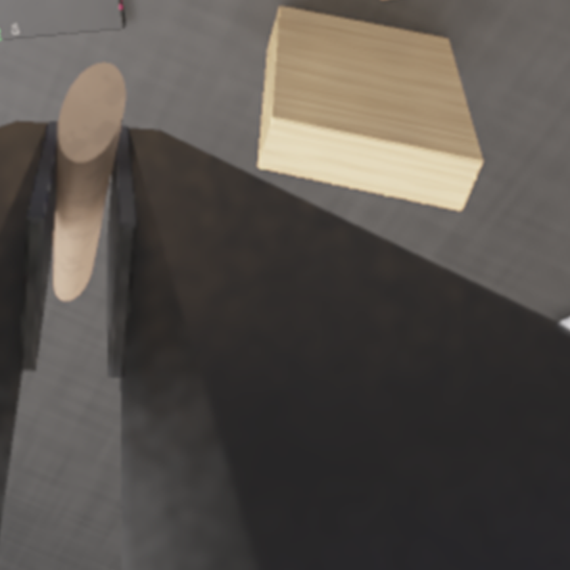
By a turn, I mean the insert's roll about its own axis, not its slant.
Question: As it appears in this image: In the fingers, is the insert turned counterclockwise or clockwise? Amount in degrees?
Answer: Clockwise, 15°

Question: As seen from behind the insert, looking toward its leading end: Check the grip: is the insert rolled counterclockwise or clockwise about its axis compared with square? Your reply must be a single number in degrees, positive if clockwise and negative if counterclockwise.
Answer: 15
